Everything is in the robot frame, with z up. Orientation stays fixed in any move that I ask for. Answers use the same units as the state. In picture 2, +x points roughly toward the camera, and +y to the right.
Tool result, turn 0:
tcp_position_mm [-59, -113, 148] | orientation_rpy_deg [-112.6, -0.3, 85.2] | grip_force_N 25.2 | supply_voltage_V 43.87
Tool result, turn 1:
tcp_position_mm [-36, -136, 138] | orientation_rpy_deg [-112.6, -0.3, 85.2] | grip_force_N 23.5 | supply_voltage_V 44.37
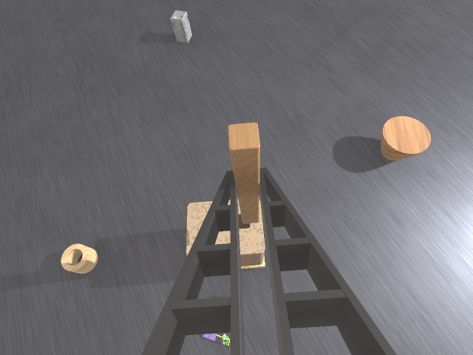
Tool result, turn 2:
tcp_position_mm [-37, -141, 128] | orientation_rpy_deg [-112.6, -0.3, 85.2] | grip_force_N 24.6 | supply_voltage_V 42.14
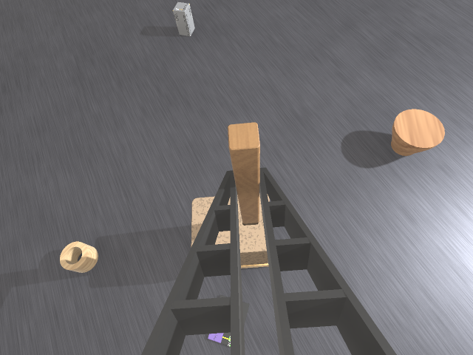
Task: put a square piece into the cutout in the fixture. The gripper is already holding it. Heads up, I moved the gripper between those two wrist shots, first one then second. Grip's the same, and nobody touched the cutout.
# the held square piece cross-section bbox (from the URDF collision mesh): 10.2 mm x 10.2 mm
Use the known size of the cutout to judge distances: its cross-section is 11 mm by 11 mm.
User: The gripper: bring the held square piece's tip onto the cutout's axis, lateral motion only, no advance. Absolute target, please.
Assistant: [-42, -141, 128]
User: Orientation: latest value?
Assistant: [-112.6, -0.3, 85.2]
